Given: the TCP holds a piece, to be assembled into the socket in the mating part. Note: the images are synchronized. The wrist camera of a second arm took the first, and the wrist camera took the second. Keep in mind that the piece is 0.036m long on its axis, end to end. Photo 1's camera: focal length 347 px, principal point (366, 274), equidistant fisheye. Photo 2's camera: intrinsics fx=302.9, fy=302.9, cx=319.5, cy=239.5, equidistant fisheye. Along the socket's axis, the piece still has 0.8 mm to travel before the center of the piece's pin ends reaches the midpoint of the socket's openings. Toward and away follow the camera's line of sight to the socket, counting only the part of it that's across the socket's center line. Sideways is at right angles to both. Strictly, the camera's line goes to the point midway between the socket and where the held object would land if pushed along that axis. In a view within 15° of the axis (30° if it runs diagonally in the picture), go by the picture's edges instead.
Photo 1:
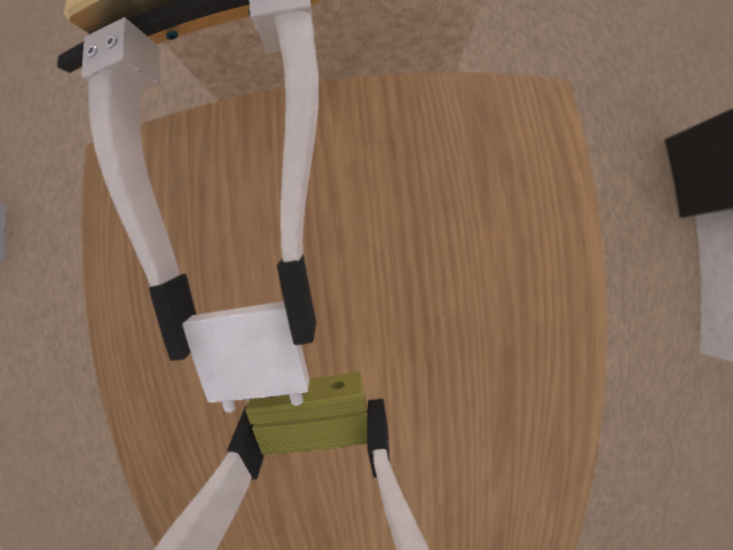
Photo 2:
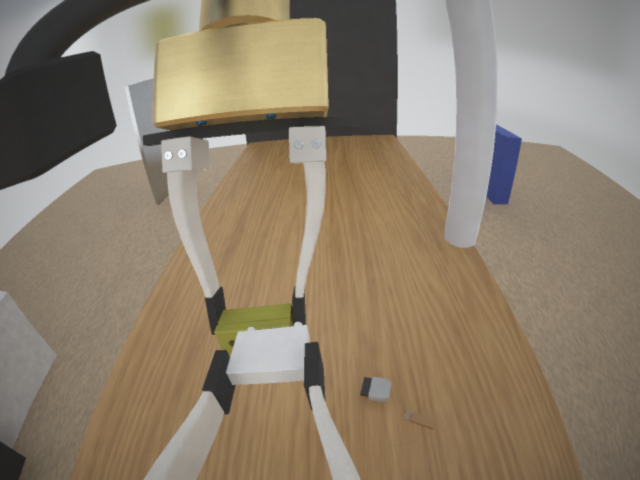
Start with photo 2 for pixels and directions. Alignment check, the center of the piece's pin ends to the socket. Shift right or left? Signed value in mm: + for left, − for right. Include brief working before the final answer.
Leading end at (274, 327), socket at (254, 342)
Gap along the axis ≈ 0.8 mm
Pushed straight in, it lands at (274, 326)
Its miss has a component of 17.0 px right
Scale that way ≈ 1.86 px/mm
Offset = 17.0 / 1.86 = 9.1 mm
=> 9.1
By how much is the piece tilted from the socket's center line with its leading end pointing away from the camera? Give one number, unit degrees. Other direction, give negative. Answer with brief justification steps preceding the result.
If it were straight, the piece would be seen about 40° from end-on
It's seen about 40° from end-on
Its back end leans 40 - 40 = 0°
=> 0
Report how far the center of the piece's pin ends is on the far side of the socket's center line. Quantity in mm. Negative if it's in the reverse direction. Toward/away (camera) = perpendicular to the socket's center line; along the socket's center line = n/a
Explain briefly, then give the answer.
Photo 2: leading end at (274, 327), socket at (254, 342)
Photo 1: leading end at (263, 407), socket at (304, 390)
Let g be the gap along the axis, d the offset away from photo 2's camera, and s the offset to the right in photo 2
s ≈ 9.1 mm
In photo 2 it looks -10.3 mm out along the axis: 0.68 g + 0.73 d - 0.03 s = -10.3
In photo 1 it looks -15.7 mm across the axis (right is positive): 0.56 d - 0.83 s = -15.7
Solving: g = 0.9 mm, d = -14.5 mm
=> -14.5
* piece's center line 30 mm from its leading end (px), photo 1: (239, 327)
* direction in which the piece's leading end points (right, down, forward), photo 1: [0.15, 0.97, 0.21]
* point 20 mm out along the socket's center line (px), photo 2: (248, 368)
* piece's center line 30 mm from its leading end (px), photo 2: (268, 368)
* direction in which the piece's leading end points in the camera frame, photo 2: [-0.03, -0.39, 0.92]
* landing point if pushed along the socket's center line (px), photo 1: (263, 409)
